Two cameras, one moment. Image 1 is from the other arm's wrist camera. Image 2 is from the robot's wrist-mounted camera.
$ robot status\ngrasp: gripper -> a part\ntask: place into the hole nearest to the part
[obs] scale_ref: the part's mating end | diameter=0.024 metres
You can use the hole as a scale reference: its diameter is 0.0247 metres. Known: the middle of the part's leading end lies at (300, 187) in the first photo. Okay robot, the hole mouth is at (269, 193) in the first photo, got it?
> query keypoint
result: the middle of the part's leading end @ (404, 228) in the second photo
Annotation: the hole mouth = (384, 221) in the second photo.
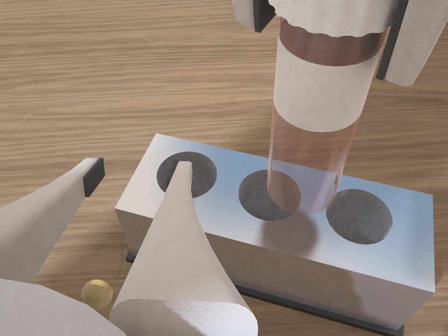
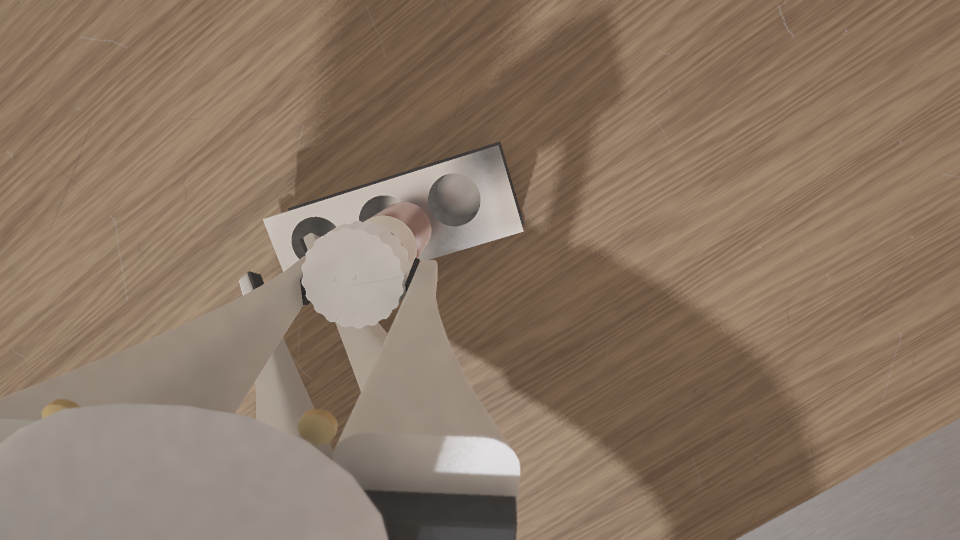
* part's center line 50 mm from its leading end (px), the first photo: (322, 75)
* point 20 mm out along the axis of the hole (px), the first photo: (274, 161)
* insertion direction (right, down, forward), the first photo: [0.00, 0.63, 0.78]
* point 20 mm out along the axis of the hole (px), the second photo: (375, 227)
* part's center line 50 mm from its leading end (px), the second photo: (379, 253)
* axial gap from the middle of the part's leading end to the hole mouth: 15 mm
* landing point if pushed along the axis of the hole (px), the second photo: (410, 224)
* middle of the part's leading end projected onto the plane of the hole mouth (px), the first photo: (295, 210)
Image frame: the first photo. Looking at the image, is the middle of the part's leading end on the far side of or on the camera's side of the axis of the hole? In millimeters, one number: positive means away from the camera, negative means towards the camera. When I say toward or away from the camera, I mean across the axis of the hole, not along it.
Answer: -5
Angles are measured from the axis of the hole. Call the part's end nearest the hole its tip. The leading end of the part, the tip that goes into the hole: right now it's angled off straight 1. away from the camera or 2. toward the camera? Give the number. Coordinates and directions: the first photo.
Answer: 1
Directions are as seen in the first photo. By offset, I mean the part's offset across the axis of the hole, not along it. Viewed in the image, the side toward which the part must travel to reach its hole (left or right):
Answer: Left
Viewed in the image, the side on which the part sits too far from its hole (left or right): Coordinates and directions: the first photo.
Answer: Right
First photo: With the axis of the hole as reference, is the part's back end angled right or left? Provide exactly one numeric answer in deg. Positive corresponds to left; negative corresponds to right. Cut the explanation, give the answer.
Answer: 1.7
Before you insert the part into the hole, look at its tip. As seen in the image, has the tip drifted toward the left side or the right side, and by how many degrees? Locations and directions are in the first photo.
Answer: The right side, 1.7 degrees
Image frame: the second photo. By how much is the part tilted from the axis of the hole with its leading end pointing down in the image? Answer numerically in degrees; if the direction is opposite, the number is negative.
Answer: -2.2
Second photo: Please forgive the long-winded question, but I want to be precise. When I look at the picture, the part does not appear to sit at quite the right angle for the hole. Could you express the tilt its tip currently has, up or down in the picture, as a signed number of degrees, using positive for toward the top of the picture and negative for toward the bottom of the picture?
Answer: +2.2°
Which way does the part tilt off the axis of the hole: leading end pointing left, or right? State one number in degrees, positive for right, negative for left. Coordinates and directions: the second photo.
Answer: 1.0
